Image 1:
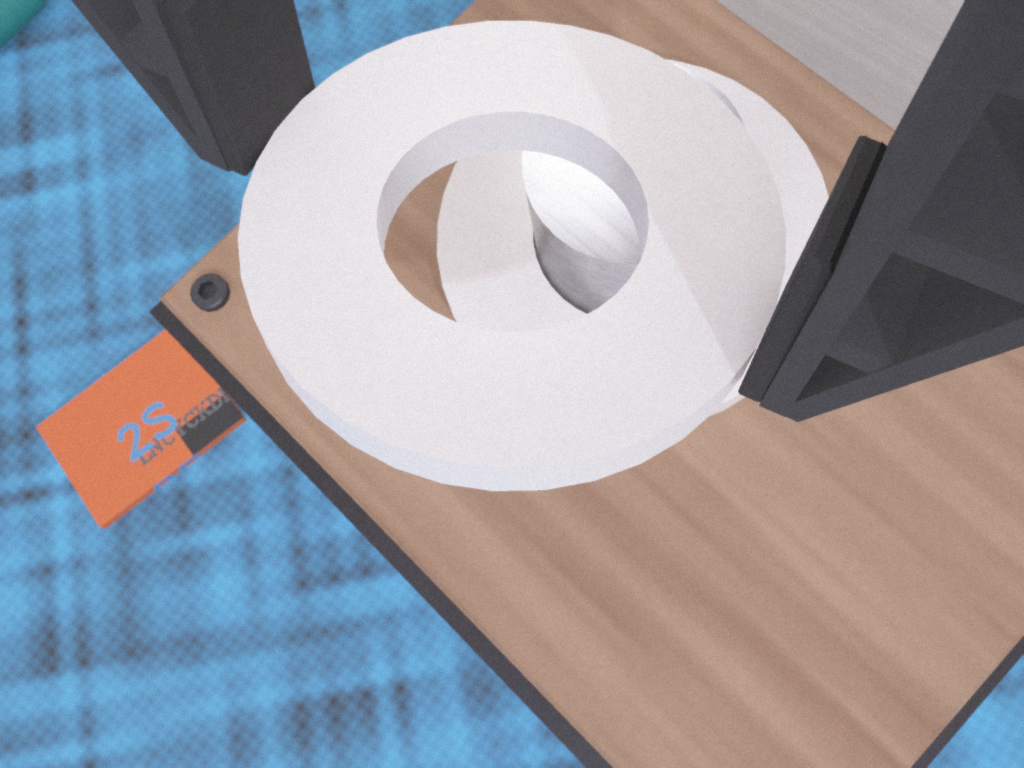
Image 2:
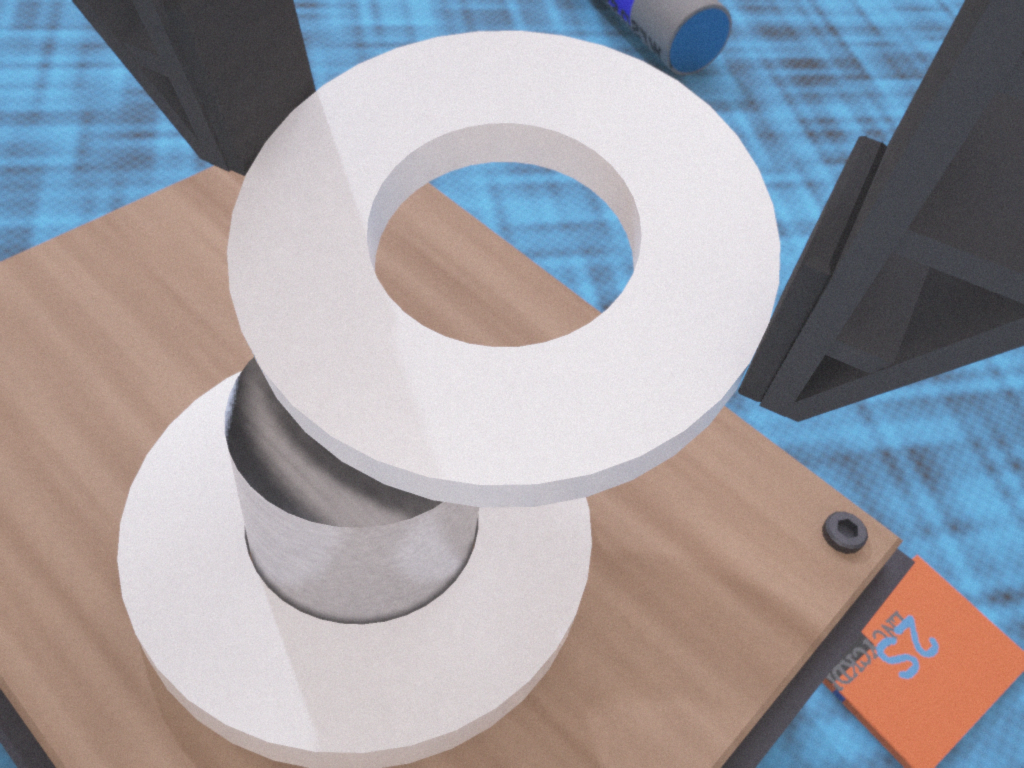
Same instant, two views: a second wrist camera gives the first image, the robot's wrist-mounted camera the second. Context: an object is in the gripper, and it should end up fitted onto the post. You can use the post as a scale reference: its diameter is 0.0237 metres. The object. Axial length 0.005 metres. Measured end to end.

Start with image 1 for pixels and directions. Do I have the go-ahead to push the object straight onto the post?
Not yet. Swing the object's tail end 7° to the left and 12° toward the viewer, pivoting on its lower end. Shift the object 13 mm to the right and 12 mm away from the viewer. Then slide it straight on.
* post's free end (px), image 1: [635, 158]
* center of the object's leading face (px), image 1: [512, 250]
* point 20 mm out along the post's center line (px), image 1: [641, 41]
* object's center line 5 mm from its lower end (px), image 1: [512, 217]
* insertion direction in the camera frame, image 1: [0.10, 0.26, 0.96]
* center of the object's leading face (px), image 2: [504, 262]
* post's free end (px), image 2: [361, 412]
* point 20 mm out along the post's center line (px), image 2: [357, 247]
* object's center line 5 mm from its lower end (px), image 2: [504, 230]
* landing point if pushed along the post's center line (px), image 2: [496, 316]
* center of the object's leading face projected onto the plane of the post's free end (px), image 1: [519, 278]
